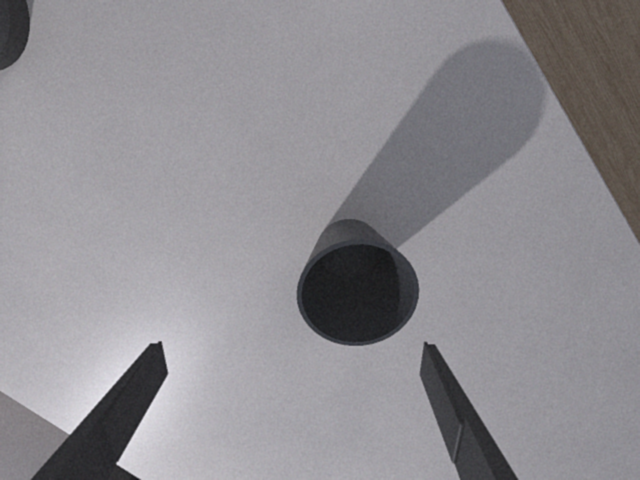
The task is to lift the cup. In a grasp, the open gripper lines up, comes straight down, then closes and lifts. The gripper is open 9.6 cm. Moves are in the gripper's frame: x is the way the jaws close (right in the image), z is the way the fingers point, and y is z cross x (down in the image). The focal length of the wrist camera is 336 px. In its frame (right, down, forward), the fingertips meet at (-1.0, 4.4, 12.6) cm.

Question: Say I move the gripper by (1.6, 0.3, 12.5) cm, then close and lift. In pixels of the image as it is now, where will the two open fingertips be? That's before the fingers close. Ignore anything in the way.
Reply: (263, 241) and (395, 242)

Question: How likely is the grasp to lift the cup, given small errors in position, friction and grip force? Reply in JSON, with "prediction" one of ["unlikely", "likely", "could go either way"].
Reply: {"prediction": "unlikely"}

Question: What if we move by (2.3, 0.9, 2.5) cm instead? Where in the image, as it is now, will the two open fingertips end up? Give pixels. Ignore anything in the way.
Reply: (242, 335) and (453, 335)

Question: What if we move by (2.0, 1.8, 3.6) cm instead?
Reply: (243, 336) and (438, 336)

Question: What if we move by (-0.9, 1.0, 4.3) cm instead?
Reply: (186, 315) and (376, 315)

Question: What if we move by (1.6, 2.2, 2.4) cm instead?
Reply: (229, 359) and (435, 360)

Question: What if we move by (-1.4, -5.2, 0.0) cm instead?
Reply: (96, 226) and (396, 227)

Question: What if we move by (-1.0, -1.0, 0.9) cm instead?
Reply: (146, 320) and (391, 321)

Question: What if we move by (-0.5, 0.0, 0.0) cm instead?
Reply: (153, 357) and (408, 358)

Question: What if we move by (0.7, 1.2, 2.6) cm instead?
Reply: (209, 338) and (418, 339)
